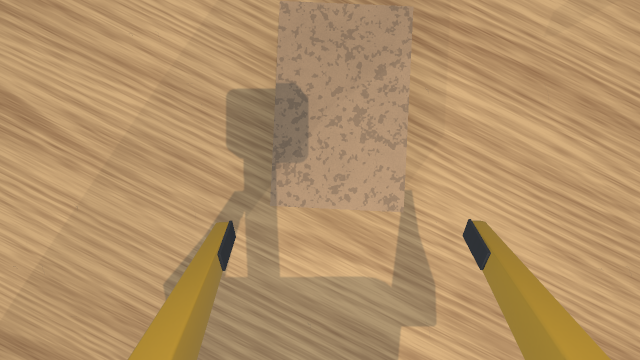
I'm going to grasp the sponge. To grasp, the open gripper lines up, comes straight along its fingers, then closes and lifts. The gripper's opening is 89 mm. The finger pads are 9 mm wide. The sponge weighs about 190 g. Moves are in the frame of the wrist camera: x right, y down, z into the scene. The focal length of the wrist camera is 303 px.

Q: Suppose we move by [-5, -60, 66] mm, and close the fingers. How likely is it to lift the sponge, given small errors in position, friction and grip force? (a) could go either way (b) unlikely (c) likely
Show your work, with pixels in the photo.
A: Open fingertips: [256, 112] and [403, 110]
Their height above the table: 8 mm
Way in: clear.
The fingers overlap it by 30 mm from their tips.
Width at the pads: 71 mm
Once gripped, the pads press on it head-on.
Weight: about 190 g
Center of mass: [339, 112]
The pads can hold that.
Answer: c
